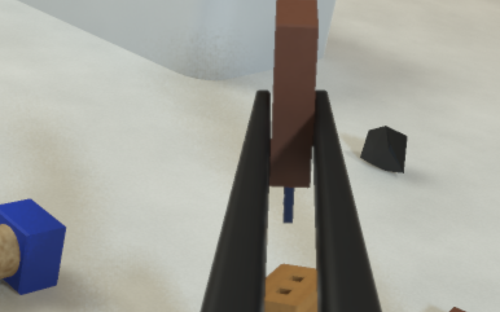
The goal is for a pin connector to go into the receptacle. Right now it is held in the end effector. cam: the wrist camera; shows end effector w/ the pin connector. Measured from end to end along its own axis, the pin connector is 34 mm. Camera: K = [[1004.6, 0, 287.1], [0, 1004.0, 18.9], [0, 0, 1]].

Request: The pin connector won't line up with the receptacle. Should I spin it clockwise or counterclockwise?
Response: Spin it 24° clockwise.
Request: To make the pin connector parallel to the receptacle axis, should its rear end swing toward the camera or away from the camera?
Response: away
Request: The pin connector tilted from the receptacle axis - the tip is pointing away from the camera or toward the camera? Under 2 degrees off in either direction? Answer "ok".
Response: away
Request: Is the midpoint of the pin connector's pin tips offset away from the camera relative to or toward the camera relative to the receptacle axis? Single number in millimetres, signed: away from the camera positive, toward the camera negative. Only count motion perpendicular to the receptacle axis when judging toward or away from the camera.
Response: 0.0
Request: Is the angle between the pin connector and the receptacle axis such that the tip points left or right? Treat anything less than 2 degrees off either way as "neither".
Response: left
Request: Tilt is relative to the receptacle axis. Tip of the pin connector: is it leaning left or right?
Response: Left.
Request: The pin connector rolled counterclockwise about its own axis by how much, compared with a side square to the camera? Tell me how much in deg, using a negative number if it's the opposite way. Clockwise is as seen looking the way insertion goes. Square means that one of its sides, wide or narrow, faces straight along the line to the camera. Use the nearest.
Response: 1
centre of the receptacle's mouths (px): (289, 283)
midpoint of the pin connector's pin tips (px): (287, 211)
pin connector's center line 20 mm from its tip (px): (293, 96)
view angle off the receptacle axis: 67 degrees
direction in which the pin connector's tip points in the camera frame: [-0.04, 0.93, 0.37]
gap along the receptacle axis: 11.9 mm
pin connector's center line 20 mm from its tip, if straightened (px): (285, 86)
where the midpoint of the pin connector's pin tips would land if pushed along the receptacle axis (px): (289, 283)
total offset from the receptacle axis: 0.0 mm
